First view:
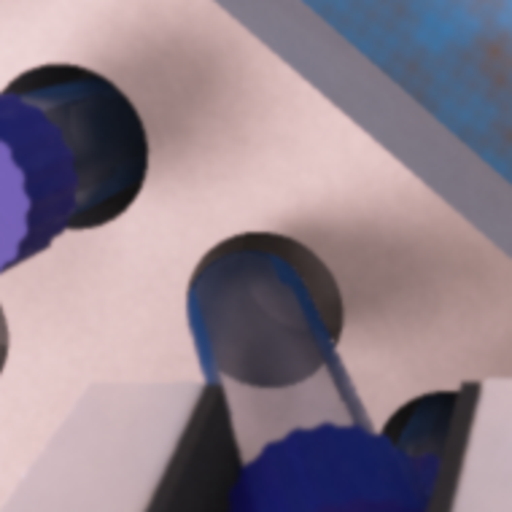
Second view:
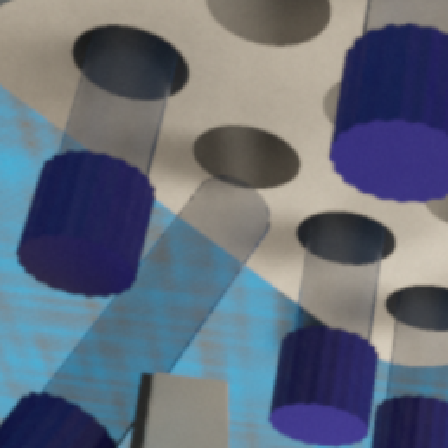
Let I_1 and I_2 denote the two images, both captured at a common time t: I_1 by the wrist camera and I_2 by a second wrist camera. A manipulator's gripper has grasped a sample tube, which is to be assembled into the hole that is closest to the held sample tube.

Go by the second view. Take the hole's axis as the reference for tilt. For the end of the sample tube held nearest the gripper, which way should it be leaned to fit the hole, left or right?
right
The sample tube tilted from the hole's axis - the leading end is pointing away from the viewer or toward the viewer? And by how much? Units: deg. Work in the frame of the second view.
away, 9°
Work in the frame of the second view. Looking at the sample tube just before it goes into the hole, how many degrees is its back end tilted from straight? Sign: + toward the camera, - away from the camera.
+9°
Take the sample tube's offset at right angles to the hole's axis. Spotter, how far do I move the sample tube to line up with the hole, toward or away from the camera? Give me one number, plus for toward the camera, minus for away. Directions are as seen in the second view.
+2 mm
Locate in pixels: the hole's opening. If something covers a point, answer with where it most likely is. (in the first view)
[264, 311]
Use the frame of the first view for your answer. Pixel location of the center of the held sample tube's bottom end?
[247, 306]
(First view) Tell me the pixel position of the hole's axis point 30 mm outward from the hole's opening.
[171, 405]
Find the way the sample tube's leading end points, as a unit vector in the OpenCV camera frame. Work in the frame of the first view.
[-0.29, -0.46, 0.84]
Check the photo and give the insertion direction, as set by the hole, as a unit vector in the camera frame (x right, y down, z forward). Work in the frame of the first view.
[0.05, -0.34, 0.94]
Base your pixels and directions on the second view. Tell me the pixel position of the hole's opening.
[246, 158]
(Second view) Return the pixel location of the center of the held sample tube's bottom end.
[237, 204]
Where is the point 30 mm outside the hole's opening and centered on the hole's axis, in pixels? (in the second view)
[203, 374]
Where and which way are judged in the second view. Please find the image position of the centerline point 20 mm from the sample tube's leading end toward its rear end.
[155, 315]
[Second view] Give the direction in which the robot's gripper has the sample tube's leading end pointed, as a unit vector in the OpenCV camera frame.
[0.41, -0.64, 0.65]
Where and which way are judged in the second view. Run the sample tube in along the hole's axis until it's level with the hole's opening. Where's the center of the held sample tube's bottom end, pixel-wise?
[244, 165]
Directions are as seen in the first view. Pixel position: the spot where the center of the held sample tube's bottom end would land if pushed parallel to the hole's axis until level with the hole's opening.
[262, 291]
